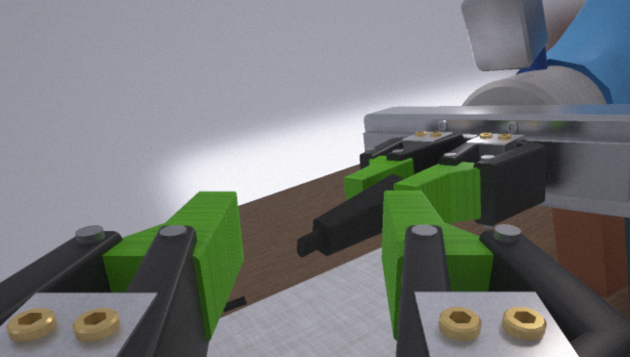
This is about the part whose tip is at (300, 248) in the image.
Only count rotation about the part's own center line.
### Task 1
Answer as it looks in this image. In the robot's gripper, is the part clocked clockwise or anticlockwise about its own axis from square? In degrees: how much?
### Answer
17° clockwise

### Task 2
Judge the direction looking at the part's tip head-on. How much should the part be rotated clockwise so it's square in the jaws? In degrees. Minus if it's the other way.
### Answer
-17

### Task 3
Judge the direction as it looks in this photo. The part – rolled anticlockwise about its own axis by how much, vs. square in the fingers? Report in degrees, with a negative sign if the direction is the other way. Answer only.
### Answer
-17

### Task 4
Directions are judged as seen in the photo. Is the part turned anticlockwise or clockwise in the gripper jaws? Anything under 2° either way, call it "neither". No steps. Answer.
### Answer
Clockwise
